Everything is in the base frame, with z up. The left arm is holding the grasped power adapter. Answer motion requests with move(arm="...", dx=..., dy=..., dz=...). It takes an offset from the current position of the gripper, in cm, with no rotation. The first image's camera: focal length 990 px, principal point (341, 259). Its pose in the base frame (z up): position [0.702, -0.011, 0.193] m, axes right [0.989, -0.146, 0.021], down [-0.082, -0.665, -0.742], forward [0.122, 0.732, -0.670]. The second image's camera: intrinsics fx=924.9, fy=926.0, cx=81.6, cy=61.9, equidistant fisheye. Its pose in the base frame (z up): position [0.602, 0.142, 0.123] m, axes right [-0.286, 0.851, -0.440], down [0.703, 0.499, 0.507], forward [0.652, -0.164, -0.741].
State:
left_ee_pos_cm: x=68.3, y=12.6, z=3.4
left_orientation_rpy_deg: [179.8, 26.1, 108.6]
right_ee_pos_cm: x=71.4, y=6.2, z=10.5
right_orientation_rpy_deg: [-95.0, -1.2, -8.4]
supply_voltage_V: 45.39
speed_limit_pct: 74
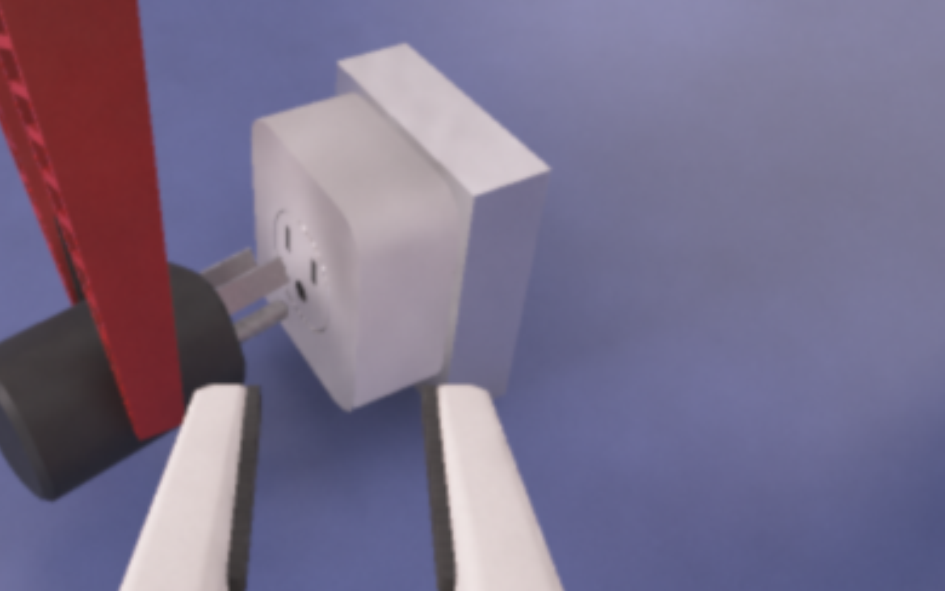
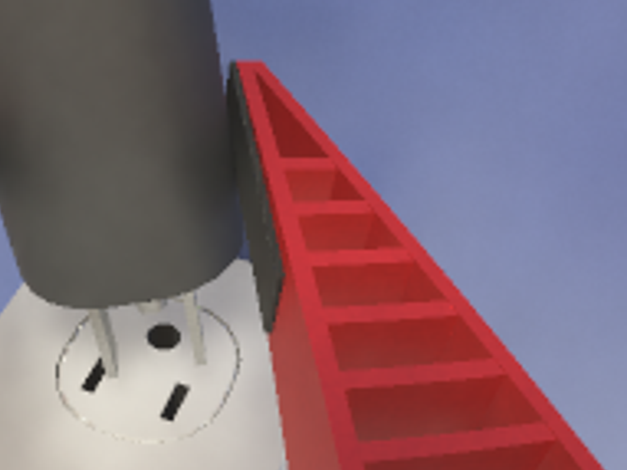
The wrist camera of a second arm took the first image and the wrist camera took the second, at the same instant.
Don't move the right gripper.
move(arm="right", dx=0.0, dy=0.0, dz=0.0)
